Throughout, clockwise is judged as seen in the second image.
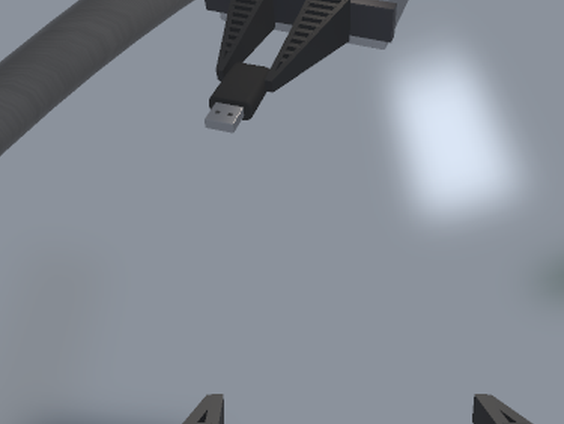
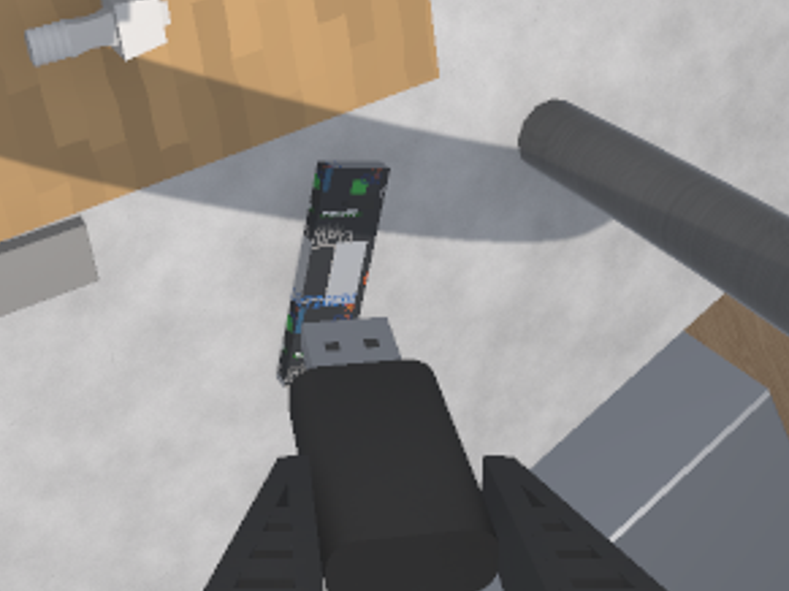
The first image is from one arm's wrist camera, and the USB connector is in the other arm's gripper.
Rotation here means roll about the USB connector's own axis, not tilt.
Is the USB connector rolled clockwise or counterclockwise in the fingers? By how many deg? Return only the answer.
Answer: 1° counterclockwise
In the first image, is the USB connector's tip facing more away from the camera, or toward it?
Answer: toward
